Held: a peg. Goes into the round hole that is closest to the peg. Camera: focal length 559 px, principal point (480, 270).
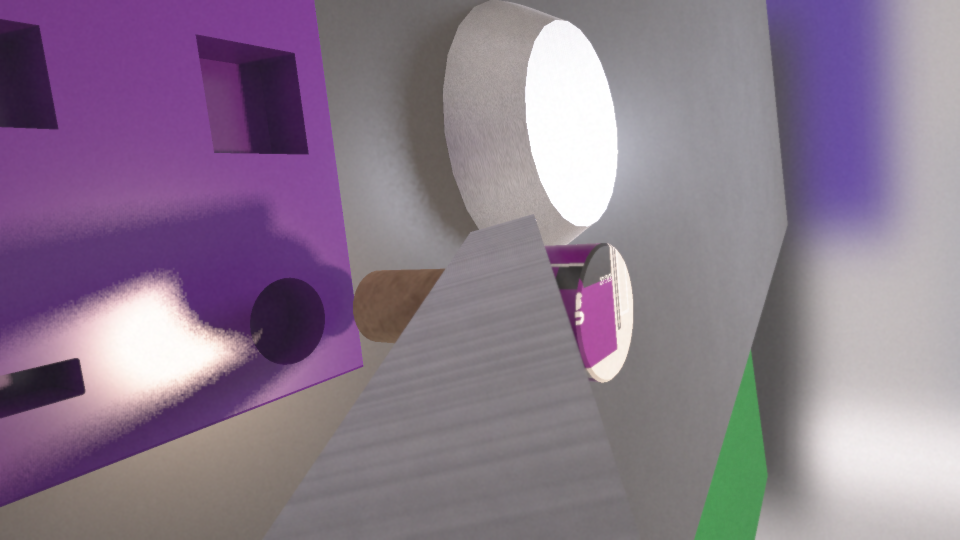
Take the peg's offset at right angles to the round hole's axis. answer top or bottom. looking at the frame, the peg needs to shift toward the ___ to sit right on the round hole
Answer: bottom
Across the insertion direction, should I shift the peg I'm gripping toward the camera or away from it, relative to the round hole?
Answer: I should shift it toward the camera.
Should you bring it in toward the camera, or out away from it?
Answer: In toward the camera
